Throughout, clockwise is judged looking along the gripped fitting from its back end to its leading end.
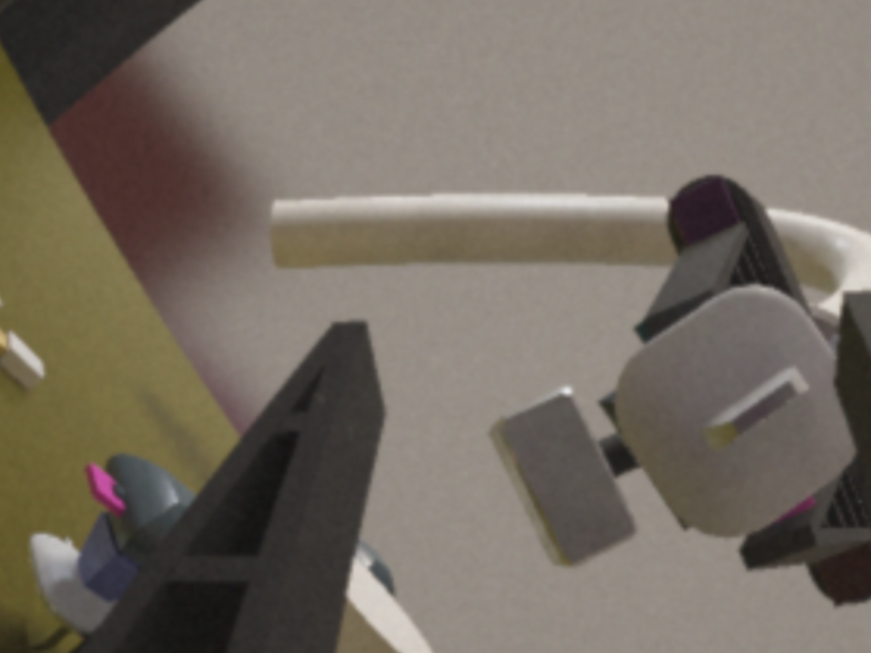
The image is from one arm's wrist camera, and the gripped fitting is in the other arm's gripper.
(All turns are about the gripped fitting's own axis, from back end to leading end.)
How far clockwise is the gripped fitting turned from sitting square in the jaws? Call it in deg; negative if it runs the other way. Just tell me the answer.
11
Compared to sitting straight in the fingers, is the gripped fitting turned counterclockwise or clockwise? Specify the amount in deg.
clockwise, 11°
